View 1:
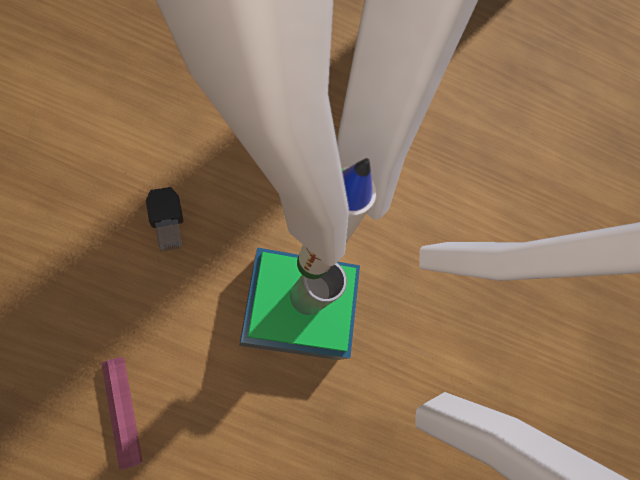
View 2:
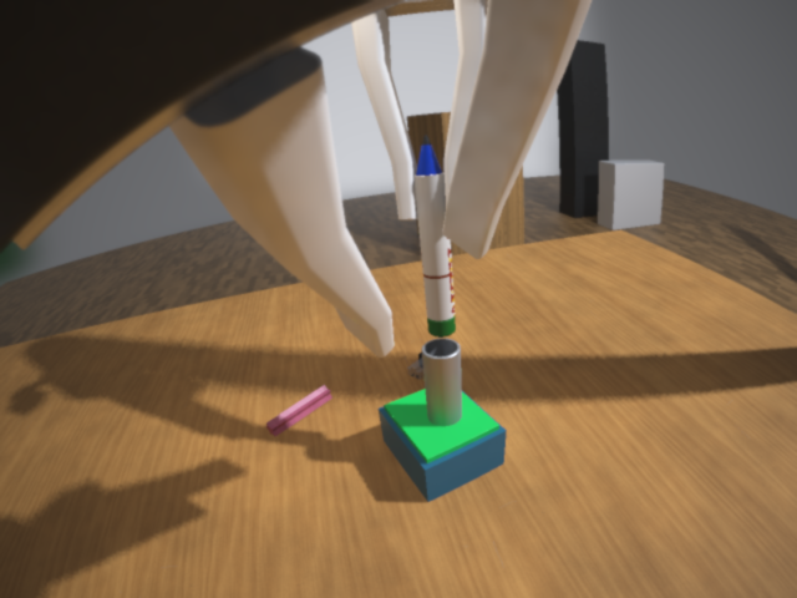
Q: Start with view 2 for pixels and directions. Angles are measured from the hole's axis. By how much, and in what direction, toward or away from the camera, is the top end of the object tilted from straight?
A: 3° away from the camera
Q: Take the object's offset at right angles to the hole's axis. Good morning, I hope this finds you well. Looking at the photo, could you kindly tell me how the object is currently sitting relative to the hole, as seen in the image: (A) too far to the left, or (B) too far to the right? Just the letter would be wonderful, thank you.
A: B
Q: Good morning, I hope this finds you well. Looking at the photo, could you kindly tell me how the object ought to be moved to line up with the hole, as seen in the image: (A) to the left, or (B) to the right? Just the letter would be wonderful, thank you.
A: A
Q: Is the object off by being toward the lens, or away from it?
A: Away from the lens, 8.4 mm.
